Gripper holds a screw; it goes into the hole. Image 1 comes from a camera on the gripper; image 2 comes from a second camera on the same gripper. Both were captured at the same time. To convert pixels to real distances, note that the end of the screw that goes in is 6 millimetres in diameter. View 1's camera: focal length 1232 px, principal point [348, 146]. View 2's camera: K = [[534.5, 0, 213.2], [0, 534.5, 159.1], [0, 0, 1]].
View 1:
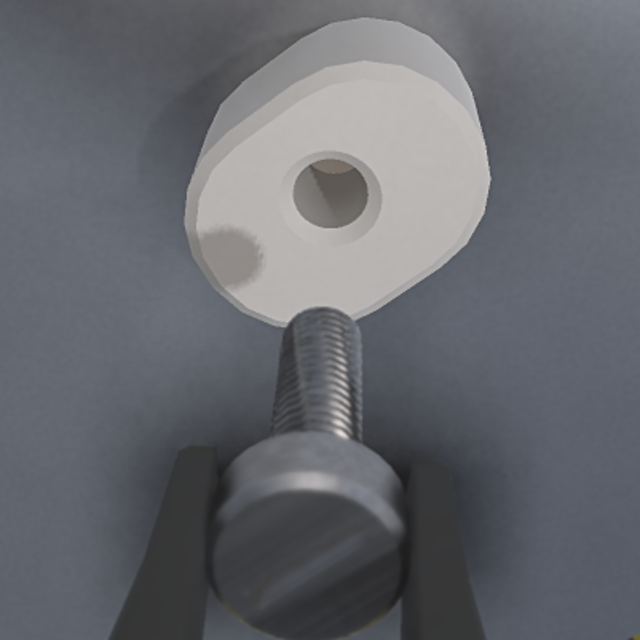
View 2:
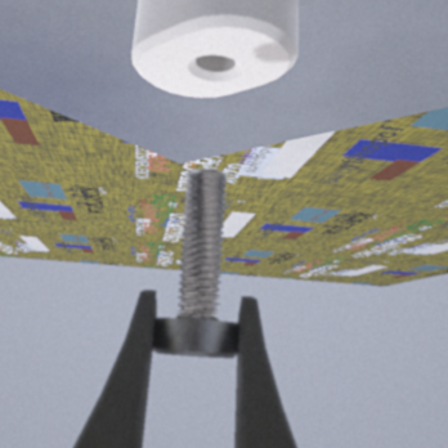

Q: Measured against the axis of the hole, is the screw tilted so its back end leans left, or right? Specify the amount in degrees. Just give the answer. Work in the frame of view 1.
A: 0 degrees
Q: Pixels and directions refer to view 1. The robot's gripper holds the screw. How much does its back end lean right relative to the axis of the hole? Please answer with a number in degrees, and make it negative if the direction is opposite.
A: 0
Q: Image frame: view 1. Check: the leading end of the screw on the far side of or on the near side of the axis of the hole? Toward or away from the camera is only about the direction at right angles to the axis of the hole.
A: far side
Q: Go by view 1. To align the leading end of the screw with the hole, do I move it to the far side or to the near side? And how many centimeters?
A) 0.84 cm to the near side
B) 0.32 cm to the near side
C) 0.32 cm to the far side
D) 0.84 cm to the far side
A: B
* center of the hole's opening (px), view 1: [330, 199]
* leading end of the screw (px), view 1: [322, 340]
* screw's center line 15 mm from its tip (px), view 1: [314, 460]
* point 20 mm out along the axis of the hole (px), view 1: [322, 308]
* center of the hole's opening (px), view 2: [215, 69]
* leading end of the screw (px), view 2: [207, 174]
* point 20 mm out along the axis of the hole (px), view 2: [207, 187]
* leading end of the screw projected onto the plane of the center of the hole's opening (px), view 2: [214, 59]
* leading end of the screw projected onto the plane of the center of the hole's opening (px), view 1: [329, 232]
